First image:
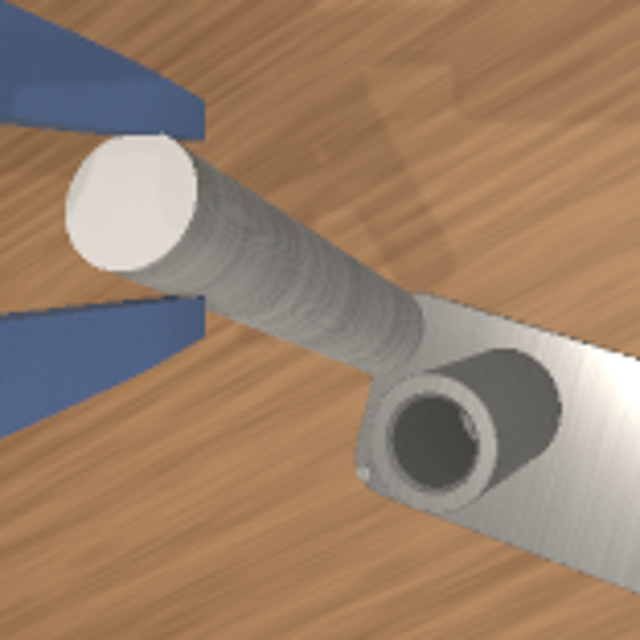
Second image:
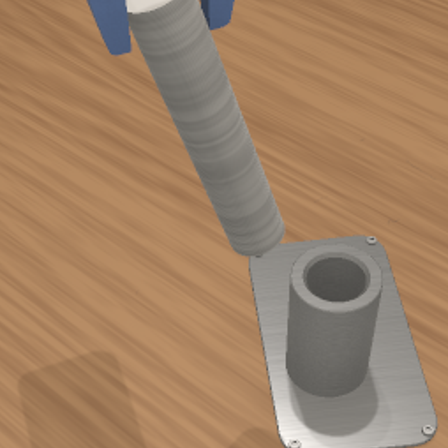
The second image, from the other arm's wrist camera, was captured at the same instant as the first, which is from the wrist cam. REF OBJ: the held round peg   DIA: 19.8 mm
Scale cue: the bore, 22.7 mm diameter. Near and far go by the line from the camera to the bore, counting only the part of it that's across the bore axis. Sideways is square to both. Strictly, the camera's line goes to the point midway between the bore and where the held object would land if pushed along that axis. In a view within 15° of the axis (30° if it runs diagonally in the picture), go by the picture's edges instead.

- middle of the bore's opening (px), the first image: (431, 443)
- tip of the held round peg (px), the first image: (381, 329)
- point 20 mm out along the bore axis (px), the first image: (398, 460)
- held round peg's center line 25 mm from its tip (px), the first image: (338, 307)
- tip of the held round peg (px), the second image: (257, 234)
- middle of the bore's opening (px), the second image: (336, 276)
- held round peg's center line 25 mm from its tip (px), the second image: (236, 184)
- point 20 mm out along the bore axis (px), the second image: (340, 240)
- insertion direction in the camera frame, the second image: [0.07, 0.60, 0.80]
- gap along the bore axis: 33.8 mm
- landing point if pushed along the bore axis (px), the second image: (256, 297)
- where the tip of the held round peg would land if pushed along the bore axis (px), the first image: (439, 316)

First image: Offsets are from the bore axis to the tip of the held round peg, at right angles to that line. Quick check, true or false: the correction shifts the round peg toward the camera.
False

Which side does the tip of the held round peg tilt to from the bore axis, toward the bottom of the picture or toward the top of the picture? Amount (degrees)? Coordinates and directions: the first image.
13° down

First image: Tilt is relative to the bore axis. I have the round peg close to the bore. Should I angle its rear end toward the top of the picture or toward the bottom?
Bottom

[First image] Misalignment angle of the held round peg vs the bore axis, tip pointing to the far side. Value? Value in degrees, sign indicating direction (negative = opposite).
+10

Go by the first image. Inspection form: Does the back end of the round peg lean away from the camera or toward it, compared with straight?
The back end leans 10° toward the camera.

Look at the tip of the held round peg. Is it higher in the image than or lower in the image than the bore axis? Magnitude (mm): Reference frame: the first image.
28.9 mm higher

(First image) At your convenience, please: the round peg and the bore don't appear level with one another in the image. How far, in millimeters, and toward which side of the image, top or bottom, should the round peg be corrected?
Toward the bottom, 28.9 mm
